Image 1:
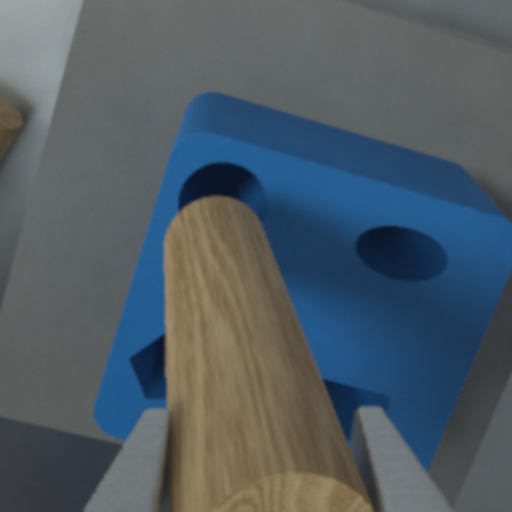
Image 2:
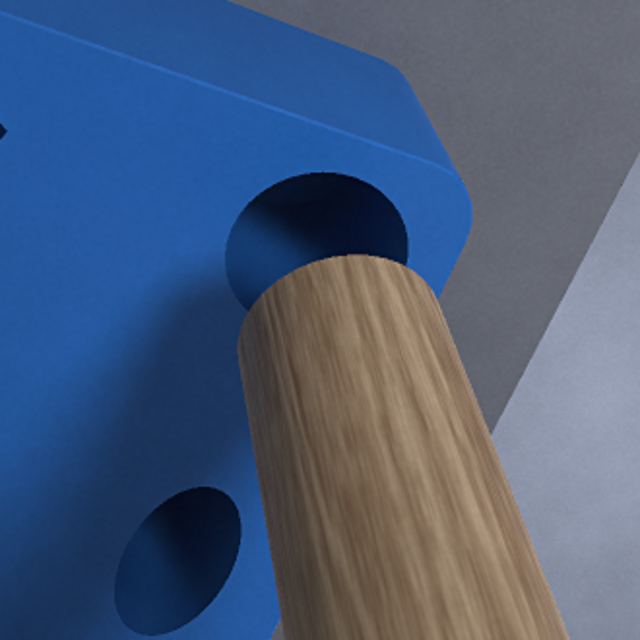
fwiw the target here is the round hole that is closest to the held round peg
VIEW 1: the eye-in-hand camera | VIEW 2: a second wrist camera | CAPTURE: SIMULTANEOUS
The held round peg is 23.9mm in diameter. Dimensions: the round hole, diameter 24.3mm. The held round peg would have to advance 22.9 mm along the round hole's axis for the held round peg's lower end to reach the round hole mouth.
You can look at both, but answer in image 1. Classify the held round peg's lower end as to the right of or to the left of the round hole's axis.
Left
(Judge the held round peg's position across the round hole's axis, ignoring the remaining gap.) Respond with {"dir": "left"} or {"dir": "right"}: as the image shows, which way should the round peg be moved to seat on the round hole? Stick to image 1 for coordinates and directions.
{"dir": "right"}
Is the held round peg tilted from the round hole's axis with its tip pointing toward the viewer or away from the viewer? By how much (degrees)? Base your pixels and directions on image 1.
Away, 4°
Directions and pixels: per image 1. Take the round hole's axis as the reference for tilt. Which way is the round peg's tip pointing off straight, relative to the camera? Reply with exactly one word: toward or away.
away
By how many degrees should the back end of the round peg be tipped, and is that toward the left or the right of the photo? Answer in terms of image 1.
7°, toward the left.
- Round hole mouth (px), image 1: [222, 204]
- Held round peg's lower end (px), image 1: [214, 244]
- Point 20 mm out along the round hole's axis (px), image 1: [219, 238]
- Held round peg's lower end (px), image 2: [342, 338]
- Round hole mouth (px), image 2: [318, 255]
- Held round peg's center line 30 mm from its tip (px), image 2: [396, 533]
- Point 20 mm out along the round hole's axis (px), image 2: [338, 332]
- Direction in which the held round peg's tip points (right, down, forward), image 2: [-0.30, -0.53, 0.79]
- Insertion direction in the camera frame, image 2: [-0.27, -0.40, 0.87]
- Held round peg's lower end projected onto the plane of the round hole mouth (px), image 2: [319, 249]
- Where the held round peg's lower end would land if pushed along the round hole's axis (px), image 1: [219, 204]
